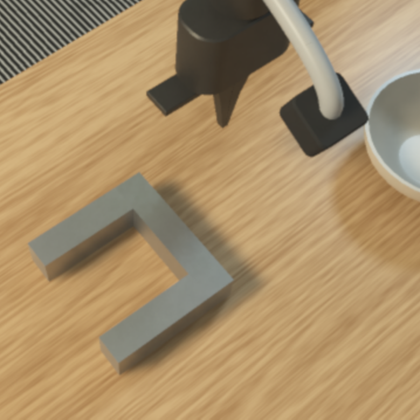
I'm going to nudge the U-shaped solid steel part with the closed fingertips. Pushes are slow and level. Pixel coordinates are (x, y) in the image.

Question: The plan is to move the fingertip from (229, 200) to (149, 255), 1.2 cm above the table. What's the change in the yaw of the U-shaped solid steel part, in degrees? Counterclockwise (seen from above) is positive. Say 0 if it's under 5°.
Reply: 0
